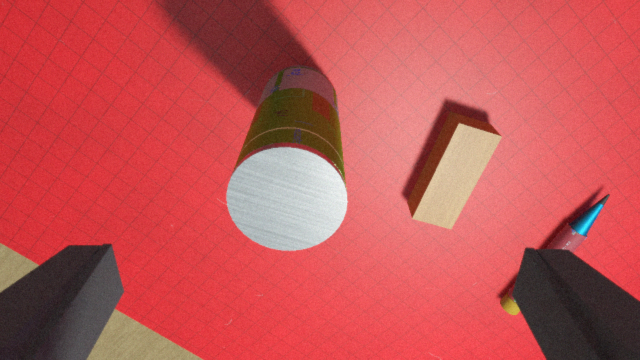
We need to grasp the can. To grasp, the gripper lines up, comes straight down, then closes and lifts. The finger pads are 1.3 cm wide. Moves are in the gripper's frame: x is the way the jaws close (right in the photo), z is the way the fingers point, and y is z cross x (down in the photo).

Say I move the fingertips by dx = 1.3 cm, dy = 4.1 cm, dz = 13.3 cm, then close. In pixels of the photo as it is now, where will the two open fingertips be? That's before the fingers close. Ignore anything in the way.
(264, 161) and (425, 163)

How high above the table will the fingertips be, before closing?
9.7 cm

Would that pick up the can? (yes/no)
no

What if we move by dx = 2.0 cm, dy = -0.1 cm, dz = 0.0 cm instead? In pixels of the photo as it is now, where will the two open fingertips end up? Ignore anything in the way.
(215, 264) and (615, 267)
